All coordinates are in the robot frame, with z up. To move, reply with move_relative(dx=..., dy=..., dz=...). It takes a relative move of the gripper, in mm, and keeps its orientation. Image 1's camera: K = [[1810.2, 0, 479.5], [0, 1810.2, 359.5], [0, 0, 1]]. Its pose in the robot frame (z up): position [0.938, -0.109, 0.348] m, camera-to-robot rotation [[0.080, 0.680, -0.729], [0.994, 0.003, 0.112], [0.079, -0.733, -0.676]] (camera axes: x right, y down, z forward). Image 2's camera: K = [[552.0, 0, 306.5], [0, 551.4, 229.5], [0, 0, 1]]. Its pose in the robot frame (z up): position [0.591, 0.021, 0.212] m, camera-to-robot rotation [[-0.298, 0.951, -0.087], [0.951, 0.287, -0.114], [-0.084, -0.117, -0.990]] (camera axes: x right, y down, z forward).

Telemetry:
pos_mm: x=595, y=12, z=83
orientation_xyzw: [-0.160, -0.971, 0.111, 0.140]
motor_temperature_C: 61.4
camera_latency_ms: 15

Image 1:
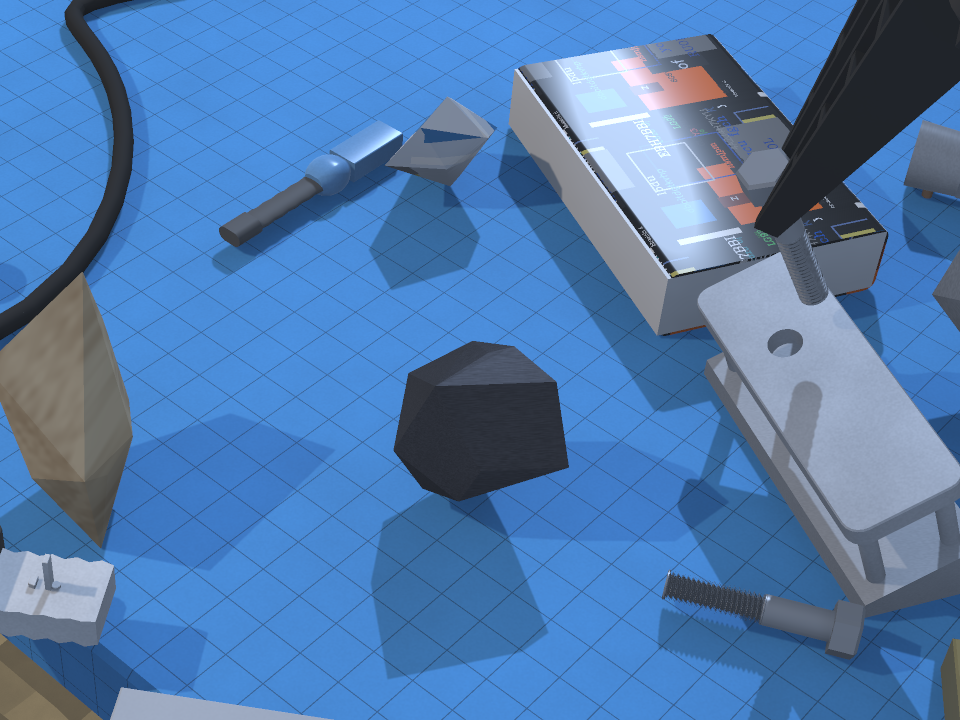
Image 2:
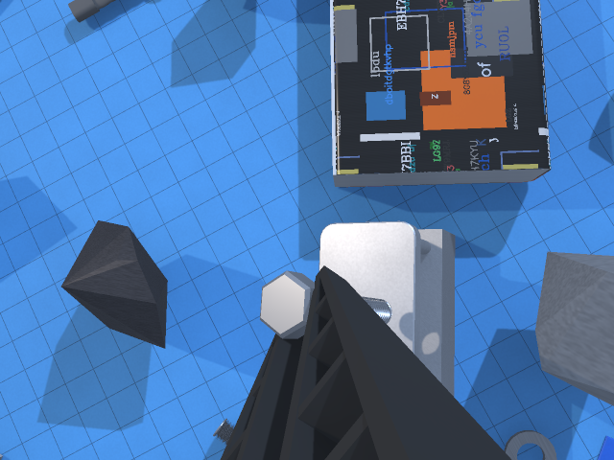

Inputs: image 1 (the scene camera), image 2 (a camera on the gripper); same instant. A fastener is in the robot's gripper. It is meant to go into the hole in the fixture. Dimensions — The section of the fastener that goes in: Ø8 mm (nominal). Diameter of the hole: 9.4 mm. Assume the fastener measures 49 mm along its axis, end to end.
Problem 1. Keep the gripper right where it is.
move_relative(dx=0, dy=0, dz=0)
